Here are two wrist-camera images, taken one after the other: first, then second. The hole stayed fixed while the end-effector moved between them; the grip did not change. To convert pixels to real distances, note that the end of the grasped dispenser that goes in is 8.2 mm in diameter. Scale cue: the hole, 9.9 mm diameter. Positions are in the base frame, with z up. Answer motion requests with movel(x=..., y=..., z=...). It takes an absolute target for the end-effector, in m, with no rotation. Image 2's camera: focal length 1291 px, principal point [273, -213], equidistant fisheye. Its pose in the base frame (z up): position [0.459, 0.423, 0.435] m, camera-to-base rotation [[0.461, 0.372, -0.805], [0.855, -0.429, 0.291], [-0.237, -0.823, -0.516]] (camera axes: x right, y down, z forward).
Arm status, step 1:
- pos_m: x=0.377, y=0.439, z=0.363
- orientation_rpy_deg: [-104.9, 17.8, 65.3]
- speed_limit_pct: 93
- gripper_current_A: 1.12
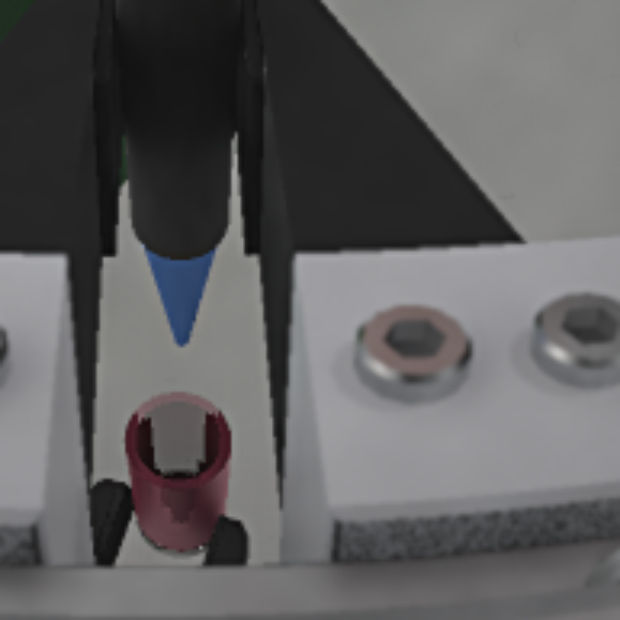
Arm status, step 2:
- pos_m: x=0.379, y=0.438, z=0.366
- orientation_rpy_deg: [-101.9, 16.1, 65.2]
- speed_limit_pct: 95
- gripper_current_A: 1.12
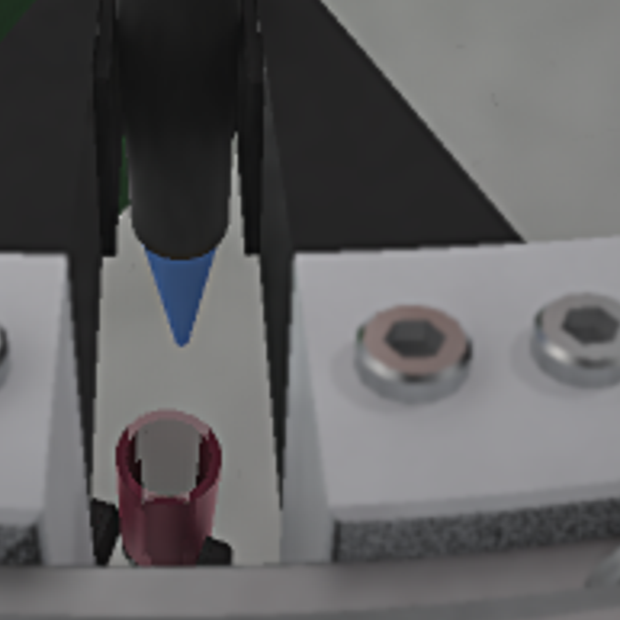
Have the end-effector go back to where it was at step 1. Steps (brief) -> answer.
Now at x=0.379, y=0.438, z=0.366
Move by x=-0.002, y=0.001, z=-0.003
x: 0.379 - 0.002 = 0.377
y: 0.438 + 0.001 = 0.439
z: 0.366 - 0.003 = 0.363
Final answer: movel(x=0.377, y=0.439, z=0.363)

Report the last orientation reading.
[-101.9, 16.1, 65.2]
